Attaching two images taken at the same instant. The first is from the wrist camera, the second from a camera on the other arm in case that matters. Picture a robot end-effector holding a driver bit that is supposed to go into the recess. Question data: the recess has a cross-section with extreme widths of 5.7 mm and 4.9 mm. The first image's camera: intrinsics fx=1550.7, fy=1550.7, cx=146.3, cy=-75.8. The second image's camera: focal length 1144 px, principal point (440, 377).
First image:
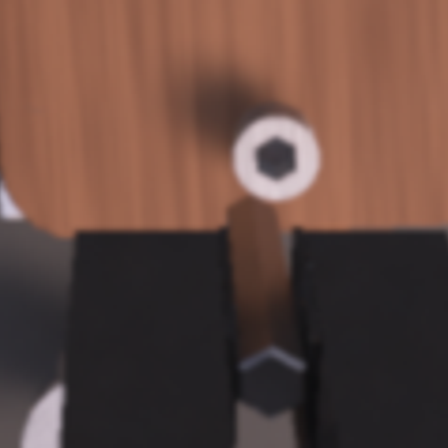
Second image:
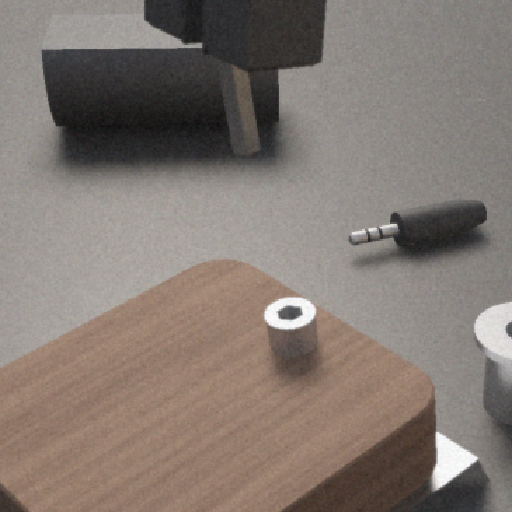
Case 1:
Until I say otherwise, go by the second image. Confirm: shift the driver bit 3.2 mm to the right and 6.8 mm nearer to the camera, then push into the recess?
No. That move goes the wrong way. Roll the driver bit 3° anticlockwise, as seen from its tail end. Move the driver bit 3.2 mm to the right and 6.8 mm further from the camera. Then push it straight in.
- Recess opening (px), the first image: (276, 158)
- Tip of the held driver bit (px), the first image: (250, 220)
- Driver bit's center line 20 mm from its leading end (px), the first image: (261, 304)
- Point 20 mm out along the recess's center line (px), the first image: (285, 215)
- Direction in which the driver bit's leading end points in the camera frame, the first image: [0.03, -0.13, 0.99]
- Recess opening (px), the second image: (289, 312)
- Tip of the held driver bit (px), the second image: (246, 149)
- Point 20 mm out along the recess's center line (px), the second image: (277, 225)
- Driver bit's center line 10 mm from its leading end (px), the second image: (236, 94)
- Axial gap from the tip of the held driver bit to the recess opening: 39.9 mm
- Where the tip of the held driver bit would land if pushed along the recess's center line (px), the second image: (276, 336)
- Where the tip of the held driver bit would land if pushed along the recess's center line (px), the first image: (240, 105)
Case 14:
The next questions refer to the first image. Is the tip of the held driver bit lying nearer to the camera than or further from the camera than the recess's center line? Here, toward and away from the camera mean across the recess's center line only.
Nearer
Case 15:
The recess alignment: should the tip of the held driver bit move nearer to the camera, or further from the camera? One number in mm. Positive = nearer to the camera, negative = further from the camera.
-6.8
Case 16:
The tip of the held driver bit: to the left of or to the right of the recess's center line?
Left
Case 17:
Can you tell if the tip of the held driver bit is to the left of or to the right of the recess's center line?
Left
